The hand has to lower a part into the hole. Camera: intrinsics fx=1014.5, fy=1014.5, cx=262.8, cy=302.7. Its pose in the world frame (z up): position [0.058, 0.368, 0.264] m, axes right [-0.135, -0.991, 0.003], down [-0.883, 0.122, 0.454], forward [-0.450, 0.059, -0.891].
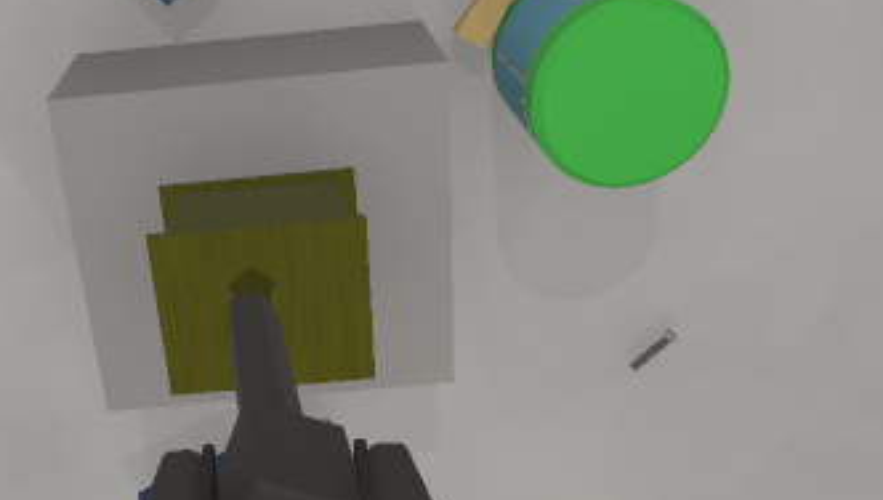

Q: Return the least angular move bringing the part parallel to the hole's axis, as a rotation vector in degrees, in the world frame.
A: [-5, -5, 0]

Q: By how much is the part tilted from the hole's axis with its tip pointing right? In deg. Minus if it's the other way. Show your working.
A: Tip at (250, 315)
50 mm back along its center line: (273, 437)
If it were straight, that would be at (248, 462)
The difference has a component of 24.5 px right
At about 6.36 px/mm, that's 24.5 / 6.36 = 3.9 mm
Its rear end leans asin(3.9 / 50) = 4° that way, so its tip points left
Final answer: -4

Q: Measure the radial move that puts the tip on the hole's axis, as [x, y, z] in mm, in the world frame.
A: [-2.6, 0.2, 0.0]

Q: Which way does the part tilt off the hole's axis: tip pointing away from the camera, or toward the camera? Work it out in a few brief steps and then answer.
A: If it were straight, the part would be seen about 28° from end-on
It's seen about 23° from end-on
Its rear end leans 28 - 23 = 5° toward the camera, so its tip points away from the camera
Final answer: Away

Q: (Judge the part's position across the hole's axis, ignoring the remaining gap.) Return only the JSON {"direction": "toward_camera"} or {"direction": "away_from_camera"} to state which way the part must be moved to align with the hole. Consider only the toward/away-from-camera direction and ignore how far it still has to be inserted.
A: {"direction": "away_from_camera"}

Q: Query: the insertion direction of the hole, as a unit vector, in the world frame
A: [0.00, 0.00, -1.00]

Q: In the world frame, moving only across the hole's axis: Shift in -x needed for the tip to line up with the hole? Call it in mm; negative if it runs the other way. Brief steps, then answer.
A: Move right ≈ 0.2 mm, along [-0.15, -0.99, 0.00]
Move away from the camera ≈ 2.6 mm, along [-0.99, 0.15, 0.00]
x: 0.2 × -0.15 + 2.6 × -0.99 = -2.6 mm
Final answer: 2.6

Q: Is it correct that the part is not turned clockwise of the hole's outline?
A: No

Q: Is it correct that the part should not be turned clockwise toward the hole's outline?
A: Yes

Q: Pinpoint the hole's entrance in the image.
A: (252, 291)

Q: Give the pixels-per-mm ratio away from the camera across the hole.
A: 4.1

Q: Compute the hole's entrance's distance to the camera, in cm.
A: 22.1 cm

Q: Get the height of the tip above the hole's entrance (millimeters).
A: 16.2 mm

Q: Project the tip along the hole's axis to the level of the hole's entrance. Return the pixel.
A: (251, 280)

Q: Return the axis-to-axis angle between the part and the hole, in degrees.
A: 7°
